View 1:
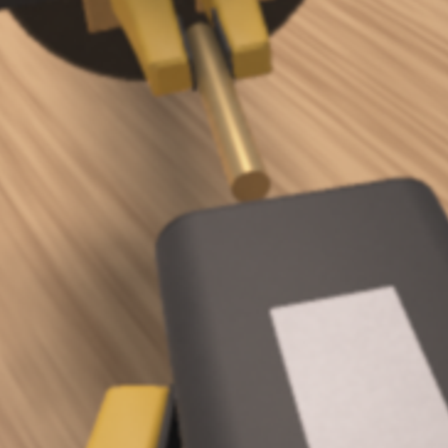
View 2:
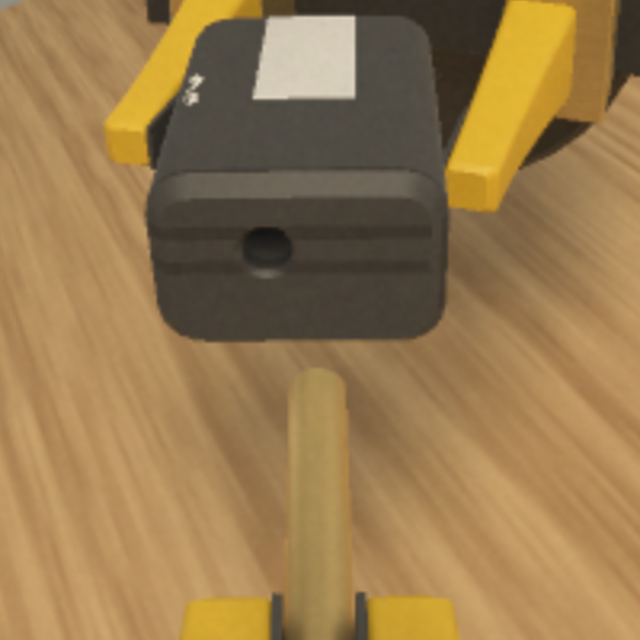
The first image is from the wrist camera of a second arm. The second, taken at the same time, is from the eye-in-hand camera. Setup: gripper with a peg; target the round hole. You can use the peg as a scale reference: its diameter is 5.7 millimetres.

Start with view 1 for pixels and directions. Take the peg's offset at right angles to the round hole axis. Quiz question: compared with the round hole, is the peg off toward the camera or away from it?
Away from it
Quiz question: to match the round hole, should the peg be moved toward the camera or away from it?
Toward it
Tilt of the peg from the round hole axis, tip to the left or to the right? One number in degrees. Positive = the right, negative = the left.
2
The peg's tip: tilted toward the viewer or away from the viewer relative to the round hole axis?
Away
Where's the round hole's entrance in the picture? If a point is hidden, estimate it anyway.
[325, 240]
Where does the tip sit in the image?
[251, 187]
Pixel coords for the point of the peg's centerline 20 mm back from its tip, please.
[224, 111]
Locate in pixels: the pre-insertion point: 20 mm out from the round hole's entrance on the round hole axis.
[291, 152]
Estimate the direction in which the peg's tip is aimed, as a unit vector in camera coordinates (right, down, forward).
[0.31, 0.62, -0.72]
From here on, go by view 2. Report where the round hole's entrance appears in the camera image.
[265, 252]
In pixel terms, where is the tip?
[317, 390]
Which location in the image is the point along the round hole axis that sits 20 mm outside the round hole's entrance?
[251, 368]
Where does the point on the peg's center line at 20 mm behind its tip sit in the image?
[318, 533]
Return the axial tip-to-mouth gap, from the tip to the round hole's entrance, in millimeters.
18.9
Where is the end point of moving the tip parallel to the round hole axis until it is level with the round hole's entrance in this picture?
[323, 280]
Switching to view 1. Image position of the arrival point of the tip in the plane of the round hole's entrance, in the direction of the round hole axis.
[276, 274]
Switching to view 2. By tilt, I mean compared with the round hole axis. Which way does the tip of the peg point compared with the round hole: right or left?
Left
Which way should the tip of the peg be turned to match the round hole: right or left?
Right
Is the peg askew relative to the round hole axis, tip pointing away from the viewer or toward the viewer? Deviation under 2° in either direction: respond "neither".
Away
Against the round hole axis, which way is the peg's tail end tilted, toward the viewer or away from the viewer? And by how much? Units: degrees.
3° toward
